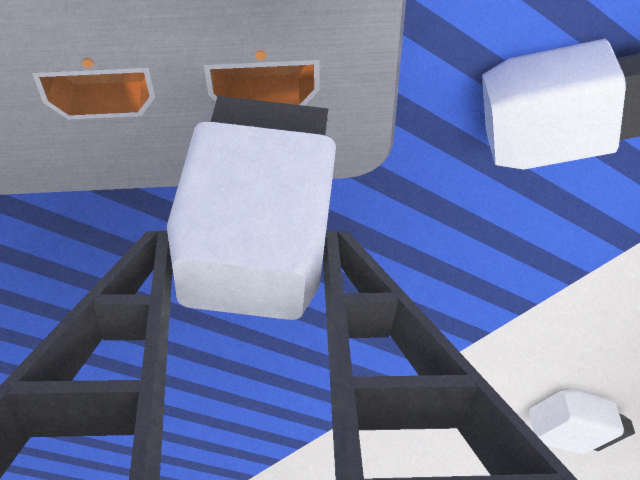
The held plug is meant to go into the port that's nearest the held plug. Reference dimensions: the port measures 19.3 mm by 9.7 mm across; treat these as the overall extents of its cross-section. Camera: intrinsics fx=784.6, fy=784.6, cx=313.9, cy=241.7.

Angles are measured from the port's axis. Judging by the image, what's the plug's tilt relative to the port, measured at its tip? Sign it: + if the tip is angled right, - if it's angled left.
9°

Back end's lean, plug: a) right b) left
b

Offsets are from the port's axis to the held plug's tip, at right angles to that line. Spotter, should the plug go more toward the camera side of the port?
No

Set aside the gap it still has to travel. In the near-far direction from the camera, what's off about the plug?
It's too near the camera.

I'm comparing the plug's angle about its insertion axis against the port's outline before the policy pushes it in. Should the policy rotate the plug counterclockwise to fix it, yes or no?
Yes.

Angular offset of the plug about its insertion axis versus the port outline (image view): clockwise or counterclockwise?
clockwise

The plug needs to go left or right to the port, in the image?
Left

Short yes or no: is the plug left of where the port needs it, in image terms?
No
